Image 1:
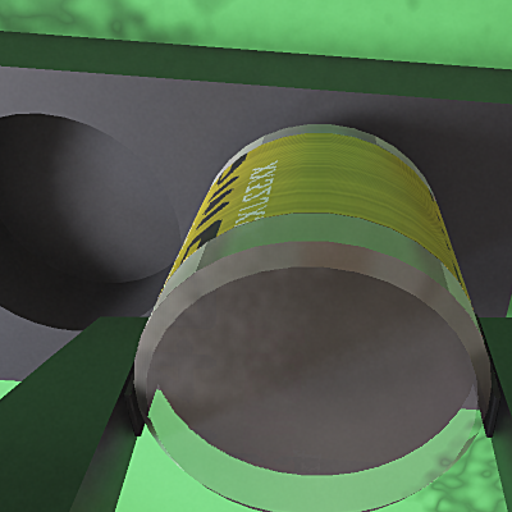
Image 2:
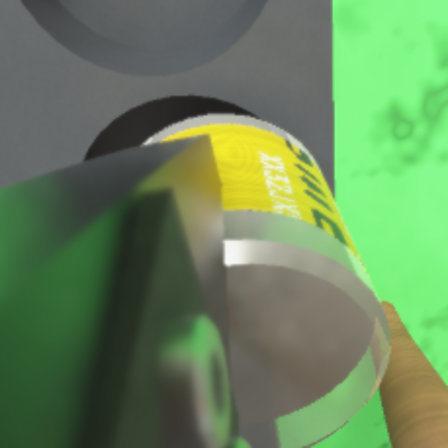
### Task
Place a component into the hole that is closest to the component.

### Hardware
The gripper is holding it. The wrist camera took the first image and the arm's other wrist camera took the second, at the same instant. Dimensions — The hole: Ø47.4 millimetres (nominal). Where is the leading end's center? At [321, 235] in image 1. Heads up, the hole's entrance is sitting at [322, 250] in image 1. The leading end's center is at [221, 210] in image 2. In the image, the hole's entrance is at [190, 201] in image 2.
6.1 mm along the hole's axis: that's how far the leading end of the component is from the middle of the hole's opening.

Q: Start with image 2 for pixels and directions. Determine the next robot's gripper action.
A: Shift the component 6.4 mm left. Then guide it straight in.
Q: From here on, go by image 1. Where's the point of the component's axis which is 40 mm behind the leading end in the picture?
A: [313, 382]
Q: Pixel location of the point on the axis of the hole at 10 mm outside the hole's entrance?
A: [320, 276]
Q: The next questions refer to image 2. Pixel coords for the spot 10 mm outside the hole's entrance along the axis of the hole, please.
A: [190, 227]
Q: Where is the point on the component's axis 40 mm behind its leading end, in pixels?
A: [236, 354]
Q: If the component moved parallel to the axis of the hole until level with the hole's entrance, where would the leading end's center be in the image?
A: [219, 196]
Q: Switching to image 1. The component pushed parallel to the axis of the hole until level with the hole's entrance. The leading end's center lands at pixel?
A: [321, 220]
